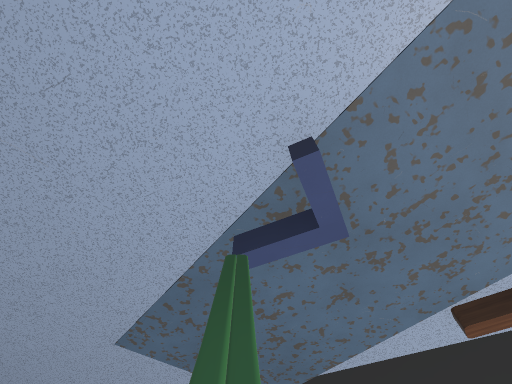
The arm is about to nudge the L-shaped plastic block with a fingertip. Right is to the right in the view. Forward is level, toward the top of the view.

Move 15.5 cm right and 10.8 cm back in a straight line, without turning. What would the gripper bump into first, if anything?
Nothing
